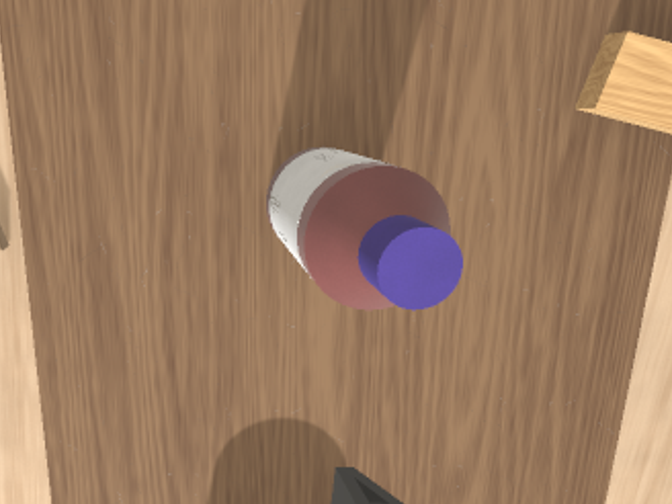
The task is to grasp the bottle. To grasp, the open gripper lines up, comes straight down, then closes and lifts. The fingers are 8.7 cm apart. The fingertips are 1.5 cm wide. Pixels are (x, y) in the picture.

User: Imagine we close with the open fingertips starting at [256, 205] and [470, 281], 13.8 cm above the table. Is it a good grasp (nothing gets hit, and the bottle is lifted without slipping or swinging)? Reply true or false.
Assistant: true
